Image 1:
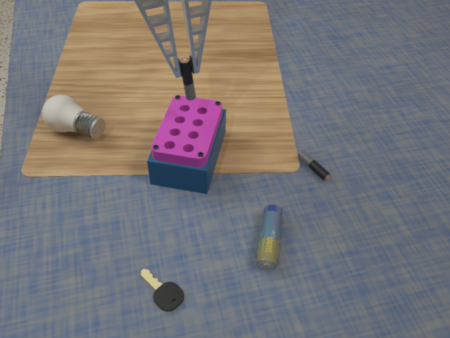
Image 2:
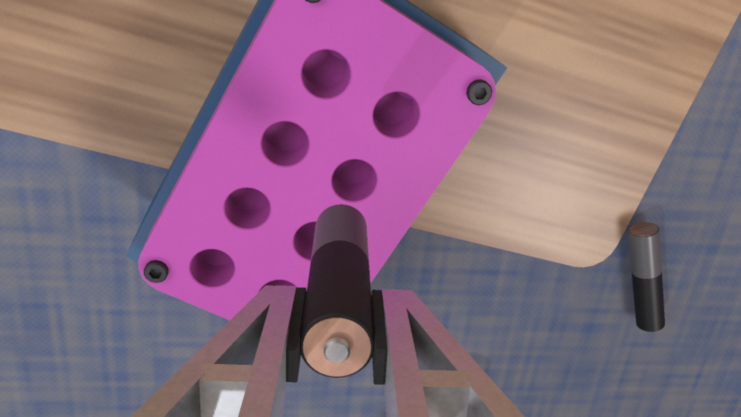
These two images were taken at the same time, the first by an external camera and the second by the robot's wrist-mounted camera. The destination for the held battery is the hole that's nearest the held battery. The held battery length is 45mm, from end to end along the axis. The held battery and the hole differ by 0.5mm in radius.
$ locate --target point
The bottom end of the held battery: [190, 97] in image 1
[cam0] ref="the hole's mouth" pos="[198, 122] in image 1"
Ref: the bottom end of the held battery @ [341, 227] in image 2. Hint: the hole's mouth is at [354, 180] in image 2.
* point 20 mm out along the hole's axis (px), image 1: [197, 107]
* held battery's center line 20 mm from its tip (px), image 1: [188, 81]
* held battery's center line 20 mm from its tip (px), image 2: [339, 270]
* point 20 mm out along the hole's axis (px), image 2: [362, 215]
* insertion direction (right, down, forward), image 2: [-0.11, -0.42, 0.90]
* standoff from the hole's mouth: 32.2 mm
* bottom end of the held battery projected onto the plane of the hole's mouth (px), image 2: [331, 169]
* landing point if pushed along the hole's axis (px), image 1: [191, 121]
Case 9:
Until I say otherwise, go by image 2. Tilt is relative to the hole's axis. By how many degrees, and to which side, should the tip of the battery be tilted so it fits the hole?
4° to the left
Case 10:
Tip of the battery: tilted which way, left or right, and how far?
4° to the right
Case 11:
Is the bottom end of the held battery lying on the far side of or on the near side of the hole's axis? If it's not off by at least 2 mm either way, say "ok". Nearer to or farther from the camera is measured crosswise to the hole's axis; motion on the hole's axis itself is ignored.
near side
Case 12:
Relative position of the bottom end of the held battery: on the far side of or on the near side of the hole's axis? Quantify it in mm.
near side, 4.3 mm
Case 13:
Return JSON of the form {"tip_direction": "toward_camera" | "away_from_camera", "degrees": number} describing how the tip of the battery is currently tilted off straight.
{"tip_direction": "away_from_camera", "degrees": 6}
